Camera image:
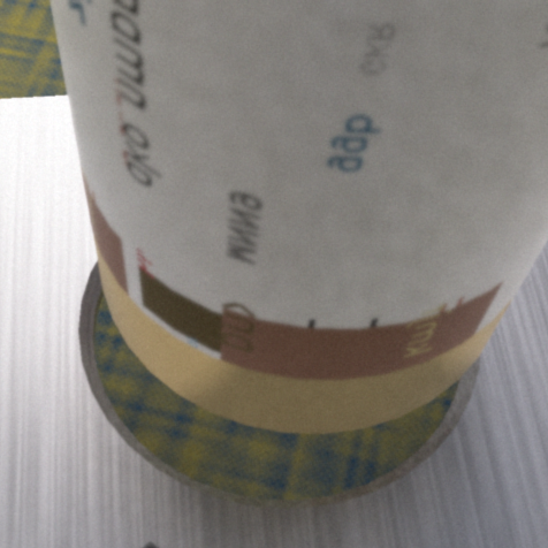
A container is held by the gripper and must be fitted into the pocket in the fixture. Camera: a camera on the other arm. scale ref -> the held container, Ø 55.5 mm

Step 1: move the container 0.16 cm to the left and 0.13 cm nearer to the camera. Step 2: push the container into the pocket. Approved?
Yes. It's already straight, so go ahead.
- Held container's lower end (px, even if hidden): (299,259)
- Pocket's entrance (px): (278,319)
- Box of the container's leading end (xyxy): [117, 121, 485, 425]
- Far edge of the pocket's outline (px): (302,176)
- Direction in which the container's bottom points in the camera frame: [0.02, 0.43, 0.90]
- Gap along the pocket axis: 1.42 cm
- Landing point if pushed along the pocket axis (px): (289,314)
